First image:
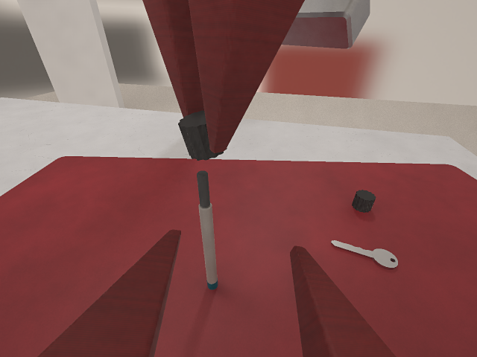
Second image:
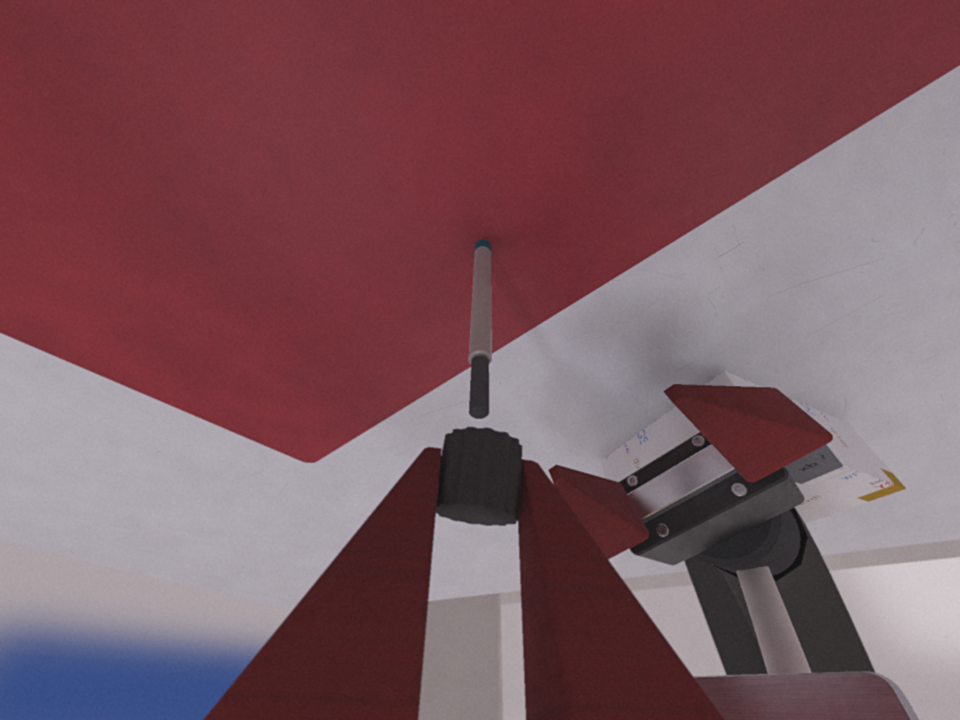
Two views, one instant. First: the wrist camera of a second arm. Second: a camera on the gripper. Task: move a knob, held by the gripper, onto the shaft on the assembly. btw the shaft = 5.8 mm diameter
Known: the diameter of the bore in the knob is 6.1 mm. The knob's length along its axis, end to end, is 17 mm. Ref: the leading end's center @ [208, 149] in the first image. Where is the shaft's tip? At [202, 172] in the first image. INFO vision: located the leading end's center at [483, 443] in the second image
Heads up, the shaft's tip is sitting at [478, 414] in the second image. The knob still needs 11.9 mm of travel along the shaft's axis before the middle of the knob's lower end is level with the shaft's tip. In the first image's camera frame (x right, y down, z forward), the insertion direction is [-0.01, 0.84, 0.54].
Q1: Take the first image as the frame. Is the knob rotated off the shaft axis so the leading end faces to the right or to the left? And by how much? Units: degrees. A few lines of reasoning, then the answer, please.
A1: Leading end at [208, 149]
10 mm back along its center line: [202, 131]
If it were straight, that would be at [207, 130]
The difference has a component of 4.2 px to the left
At about 2.16 px/mm, that's 4.2 / 2.16 = 1.9 mm
Its back end leans asin(1.9 / 10) = 11° that way, so its leading end points to the right
Final answer: right, 11°

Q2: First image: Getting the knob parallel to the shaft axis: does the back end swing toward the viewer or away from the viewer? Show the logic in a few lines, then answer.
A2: If it were straight, the knob would be seen about 65° from end-on
It's seen about 63° from end-on
Its back end leans 65 - 63 = 2° toward the viewer, so its leading end points away from the viewer
Final answer: away

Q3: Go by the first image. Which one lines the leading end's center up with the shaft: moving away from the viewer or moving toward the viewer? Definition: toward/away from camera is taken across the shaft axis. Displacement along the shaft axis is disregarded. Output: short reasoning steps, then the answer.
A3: The first image: leading end at [208, 149], shaft at [202, 172]
The second image: leading end at [483, 443], shaft at [478, 414]
Let g be the gap along the axis, d the offset away from the first image's camera, and s the offset to the right in the first image
s ≈ 4.1 mm
In the first image it looks 11.0 mm out along the axis: 0.86 g + 0.52 d - 0.01 s = 11.0
In the second image it looks 7.0 mm out along the axis: 0.8 g - 0.36 d - 0.48 s = 7.0
Solving: g = 11.9 mm, d = 1.5 mm
Final answer: toward
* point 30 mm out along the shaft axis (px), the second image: [476, 526]
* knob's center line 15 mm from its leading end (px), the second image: [475, 508]
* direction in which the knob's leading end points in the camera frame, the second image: [0.11, -0.81, 0.58]
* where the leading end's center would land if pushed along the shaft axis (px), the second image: [483, 405]
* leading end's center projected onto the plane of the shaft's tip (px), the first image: [209, 170]
